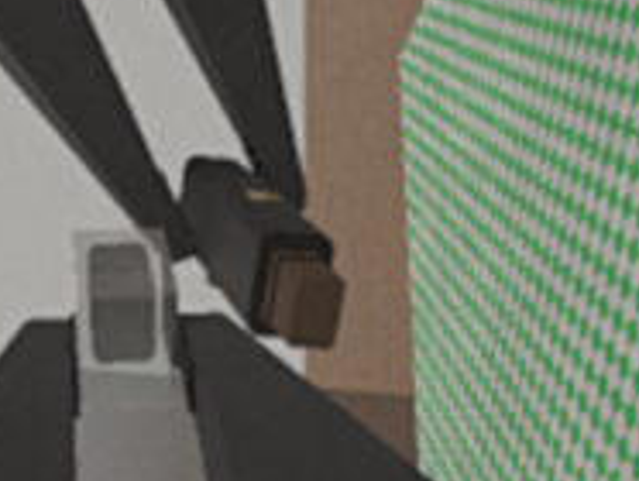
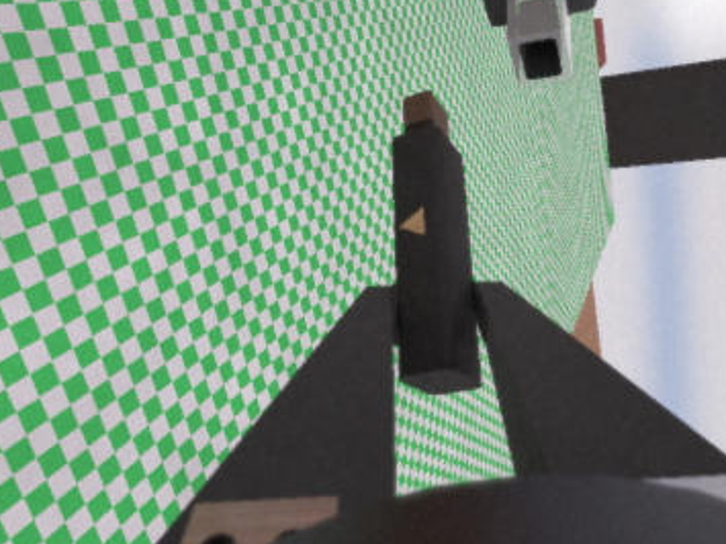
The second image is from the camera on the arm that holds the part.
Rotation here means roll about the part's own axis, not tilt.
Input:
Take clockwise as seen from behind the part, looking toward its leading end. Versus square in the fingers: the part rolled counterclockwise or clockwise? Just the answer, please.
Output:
Counterclockwise

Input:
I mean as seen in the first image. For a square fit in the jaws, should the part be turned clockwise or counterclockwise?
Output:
Counterclockwise
